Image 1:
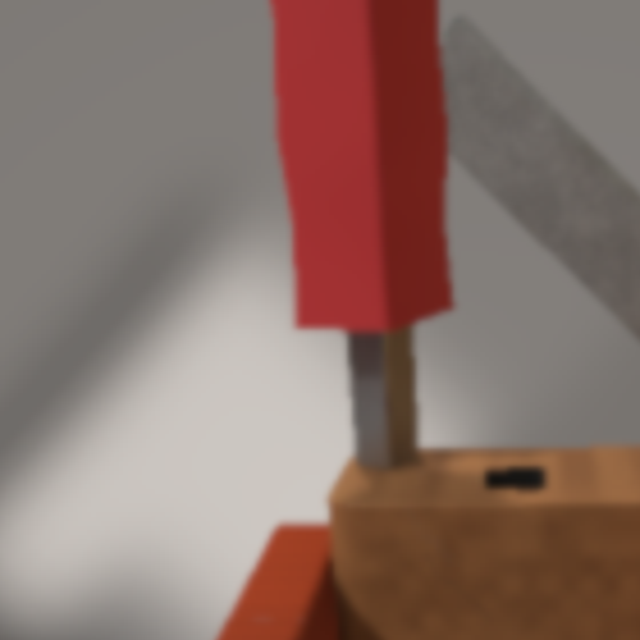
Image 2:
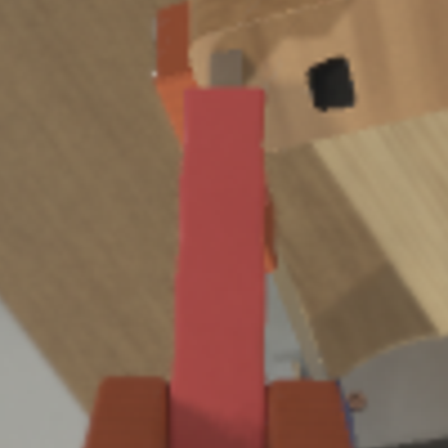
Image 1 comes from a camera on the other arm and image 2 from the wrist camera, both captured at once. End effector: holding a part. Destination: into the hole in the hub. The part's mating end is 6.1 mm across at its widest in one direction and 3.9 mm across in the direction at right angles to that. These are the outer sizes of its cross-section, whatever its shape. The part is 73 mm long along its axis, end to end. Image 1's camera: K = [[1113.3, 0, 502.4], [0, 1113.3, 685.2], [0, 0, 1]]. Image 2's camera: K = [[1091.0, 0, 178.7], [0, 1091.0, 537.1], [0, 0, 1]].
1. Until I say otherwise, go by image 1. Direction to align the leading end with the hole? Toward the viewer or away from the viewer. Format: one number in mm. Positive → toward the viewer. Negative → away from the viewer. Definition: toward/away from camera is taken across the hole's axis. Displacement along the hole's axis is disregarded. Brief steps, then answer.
Image 1: leading end at (387, 459), hole at (515, 478)
Image 2: leading end at (225, 72), hole at (331, 85)
Let g be the gap along the axis, d the offset away from image 1's camera, and s the offset to the right in image 1
s ≈ -10.6 mm
In image 1 it looks 1.6 mm out along the axis: 0.96 g + 0.27 d + 0.02 s = 1.6
In image 2 it looks -2.8 mm out along the axis: 0.61 g - 0.78 d - 0.18 s = -2.8
Solving: g = 0.2 mm, d = 6.2 mm
=> 6.2
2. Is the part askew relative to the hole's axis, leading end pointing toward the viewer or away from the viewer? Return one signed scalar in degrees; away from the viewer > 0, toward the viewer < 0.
0
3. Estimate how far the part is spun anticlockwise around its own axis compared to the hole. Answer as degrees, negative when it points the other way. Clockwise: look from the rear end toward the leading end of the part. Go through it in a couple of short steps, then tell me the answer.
Across its leading end, its midline runs from (366, 458) to (407, 461)
Matched to the hole, that would run from (364, 460) to (409, 459)
So it's rolled about 17° clockwise
=> -17
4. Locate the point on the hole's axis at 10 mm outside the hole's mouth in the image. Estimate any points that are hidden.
(514, 351)
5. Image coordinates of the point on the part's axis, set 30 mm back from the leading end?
(362, 60)
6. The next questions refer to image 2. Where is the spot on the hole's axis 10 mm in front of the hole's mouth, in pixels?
(334, 144)
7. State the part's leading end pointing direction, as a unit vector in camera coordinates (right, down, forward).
[0.04, -0.86, 0.51]
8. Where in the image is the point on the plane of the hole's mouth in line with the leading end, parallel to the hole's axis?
(225, 71)
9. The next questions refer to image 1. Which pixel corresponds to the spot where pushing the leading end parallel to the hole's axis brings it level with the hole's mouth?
(387, 461)
